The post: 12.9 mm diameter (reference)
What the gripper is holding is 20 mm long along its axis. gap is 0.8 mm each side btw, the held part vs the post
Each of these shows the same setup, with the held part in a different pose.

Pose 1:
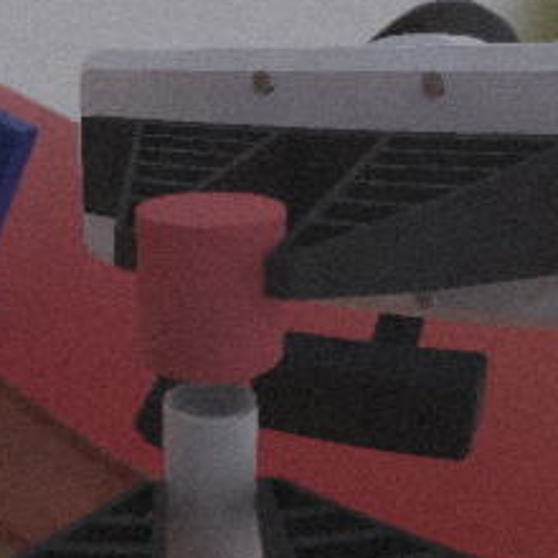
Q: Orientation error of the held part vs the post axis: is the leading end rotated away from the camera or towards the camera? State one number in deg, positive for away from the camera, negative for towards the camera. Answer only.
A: 0
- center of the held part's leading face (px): (210, 353)

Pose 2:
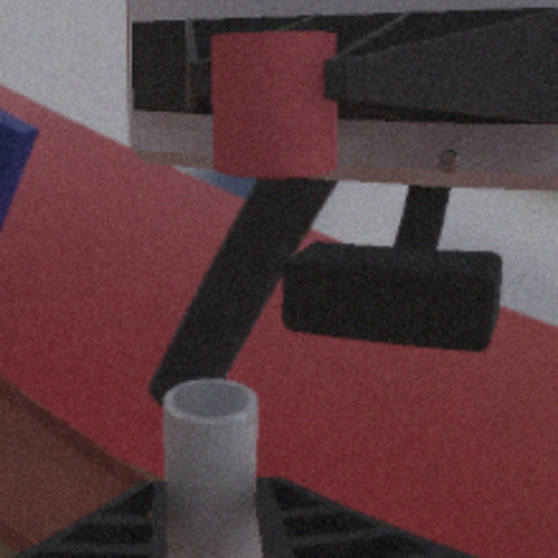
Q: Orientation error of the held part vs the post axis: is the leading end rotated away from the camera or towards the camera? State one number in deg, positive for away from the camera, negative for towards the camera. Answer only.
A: -2
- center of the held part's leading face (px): (275, 168)

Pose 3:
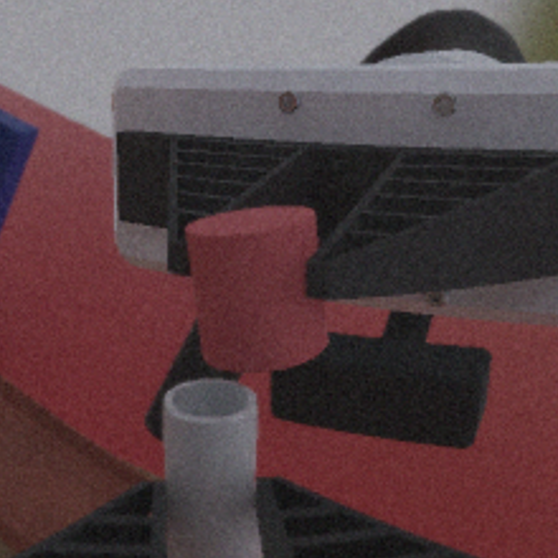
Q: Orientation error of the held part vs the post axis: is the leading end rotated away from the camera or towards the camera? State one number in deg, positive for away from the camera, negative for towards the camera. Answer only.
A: -4
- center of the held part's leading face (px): (265, 348)

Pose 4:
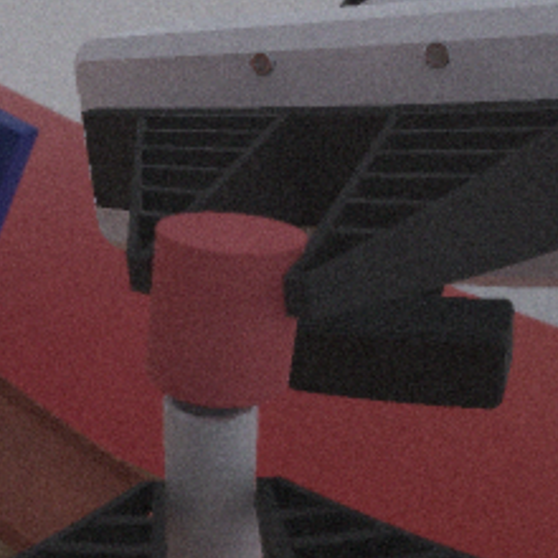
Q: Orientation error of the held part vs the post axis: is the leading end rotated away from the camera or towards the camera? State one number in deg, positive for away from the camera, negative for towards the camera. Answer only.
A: 0
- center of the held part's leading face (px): (216, 375)

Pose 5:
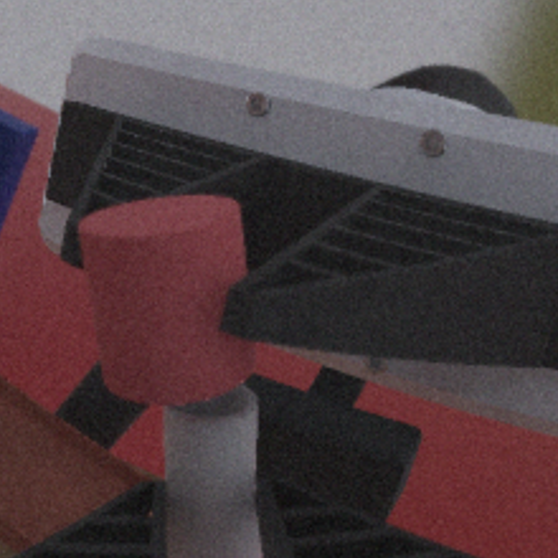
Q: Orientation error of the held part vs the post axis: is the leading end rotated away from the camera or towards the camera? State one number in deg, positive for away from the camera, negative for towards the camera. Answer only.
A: 0
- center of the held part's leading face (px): (180, 369)

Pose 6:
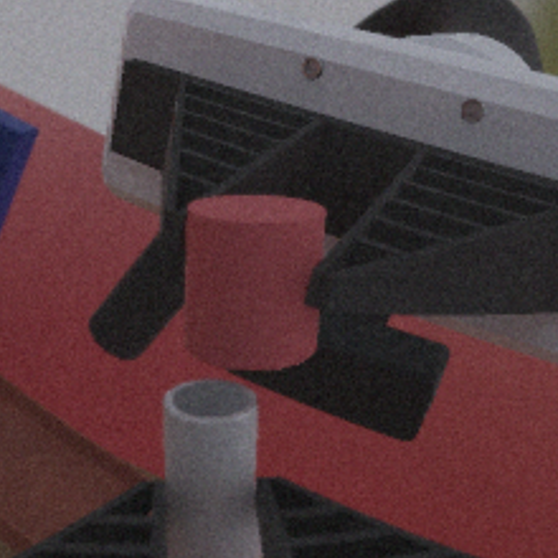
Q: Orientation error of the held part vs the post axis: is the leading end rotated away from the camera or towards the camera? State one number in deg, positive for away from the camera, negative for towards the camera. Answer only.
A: -2
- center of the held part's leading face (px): (250, 344)

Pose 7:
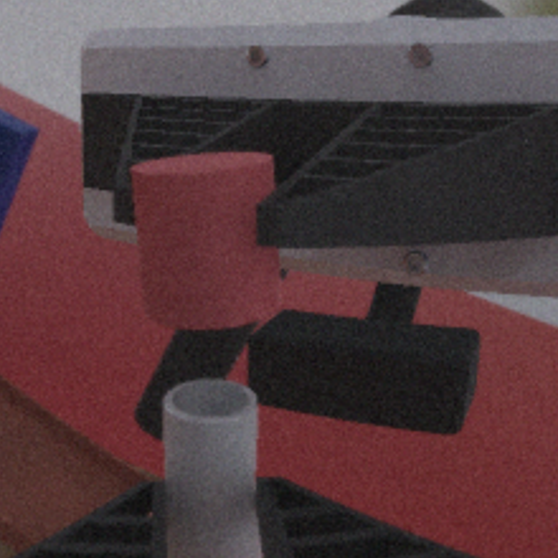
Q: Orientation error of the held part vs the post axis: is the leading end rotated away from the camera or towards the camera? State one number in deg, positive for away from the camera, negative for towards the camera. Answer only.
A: -2
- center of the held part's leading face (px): (213, 306)

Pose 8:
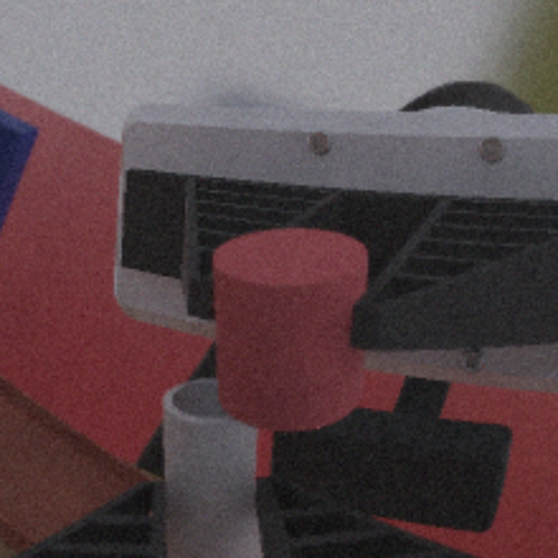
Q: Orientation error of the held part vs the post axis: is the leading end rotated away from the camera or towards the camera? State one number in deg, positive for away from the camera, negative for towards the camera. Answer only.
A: 4
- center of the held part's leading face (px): (289, 392)
